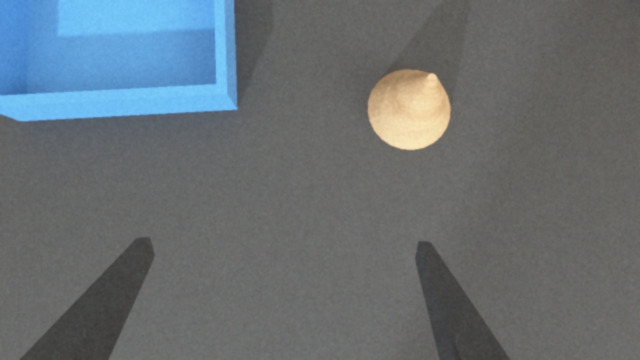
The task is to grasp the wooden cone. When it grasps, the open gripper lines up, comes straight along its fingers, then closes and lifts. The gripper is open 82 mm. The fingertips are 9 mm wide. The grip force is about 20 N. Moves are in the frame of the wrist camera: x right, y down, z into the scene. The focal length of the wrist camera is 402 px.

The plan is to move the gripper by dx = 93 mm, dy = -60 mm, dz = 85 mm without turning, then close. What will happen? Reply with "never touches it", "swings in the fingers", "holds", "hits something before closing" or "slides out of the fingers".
hits something before closing

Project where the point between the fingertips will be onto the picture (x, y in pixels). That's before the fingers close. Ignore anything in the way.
(476, 104)

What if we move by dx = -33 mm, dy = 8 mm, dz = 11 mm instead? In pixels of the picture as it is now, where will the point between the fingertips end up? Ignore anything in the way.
(190, 265)

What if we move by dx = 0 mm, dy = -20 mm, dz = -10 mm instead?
(281, 181)
